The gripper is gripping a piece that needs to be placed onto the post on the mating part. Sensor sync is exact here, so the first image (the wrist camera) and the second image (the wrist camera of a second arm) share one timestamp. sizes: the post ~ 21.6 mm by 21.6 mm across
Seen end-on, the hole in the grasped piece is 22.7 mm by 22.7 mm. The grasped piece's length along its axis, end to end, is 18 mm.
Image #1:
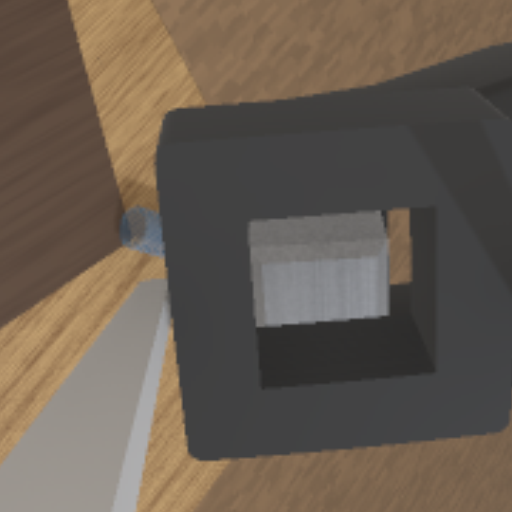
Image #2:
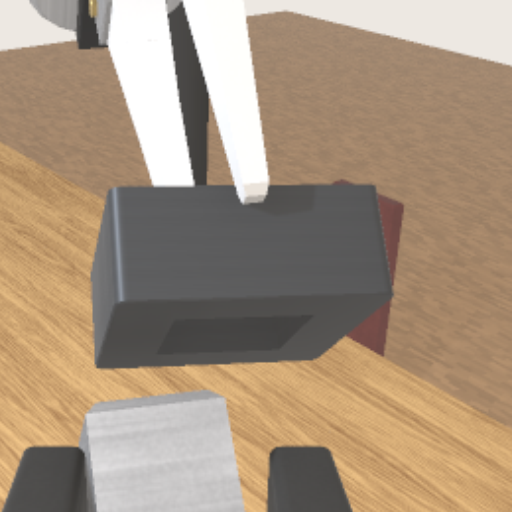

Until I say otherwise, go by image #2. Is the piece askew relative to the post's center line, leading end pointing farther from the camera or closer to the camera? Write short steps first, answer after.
Leading end at (230, 335)
10 mm back along its center line: (225, 279)
If it were straight, that would be at (220, 281)
The difference has a component of 0.8 px closer to the camera
At about 1.96 px/mm, that's 0.8 / 1.96 = 0.4 mm
Its tail end leans asin(0.4 / 10) = 2° that way, so its leading end points farther from the camera
=> Farther
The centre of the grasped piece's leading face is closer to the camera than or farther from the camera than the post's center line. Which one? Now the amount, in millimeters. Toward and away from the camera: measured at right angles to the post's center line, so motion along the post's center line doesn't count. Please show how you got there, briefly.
Image #2: leading end at (230, 335), post at (146, 409)
Image #1: leading end at (330, 247), post at (321, 311)
Let g be the gap along the axis, d the offset away from image #2's camera, and s the offset to the right in image #2
s ≈ 15.8 mm
In image #2 it looks 10.0 mm out along the axis: 0.98 g - 0.22 d + 0.01 s = 10.0
In image #1 it looks 2.1 mm across the axis (right is positive): -0.97 d + 0.24 s = 2.1
Solving: g = 10.4 mm, d = 1.7 mm
=> Farther, 1.7 mm
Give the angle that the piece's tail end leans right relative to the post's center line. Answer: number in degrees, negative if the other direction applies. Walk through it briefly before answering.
Leading end at (230, 335)
10 mm back along its center line: (225, 279)
If it were straight, that would be at (220, 281)
The difference has a component of 4.5 px right
At about 5.76 px/mm, that's 4.5 / 5.76 = 0.8 mm
Its tail end leans asin(0.8 / 10) = 5° that way, so its leading end points left
=> 5
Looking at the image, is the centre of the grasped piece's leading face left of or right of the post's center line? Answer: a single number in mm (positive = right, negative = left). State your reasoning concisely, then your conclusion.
Leading end at (230, 335), post at (146, 409)
Gap along the axis ≈ 10.5 mm
Pushed straight on, it lands at (241, 396)
Its miss has a component of 96.5 px right
Scale that way ≈ 6.09 px/mm
Offset = 96.5 / 6.09 = 15.8 mm
=> 15.8
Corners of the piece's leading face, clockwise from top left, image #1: (160, 109), (480, 85), (478, 368), (191, 394)
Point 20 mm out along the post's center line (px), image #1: (328, 380)
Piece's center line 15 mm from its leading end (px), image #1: (343, 290)
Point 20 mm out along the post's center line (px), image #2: (129, 295)
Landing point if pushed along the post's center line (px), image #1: (326, 217)
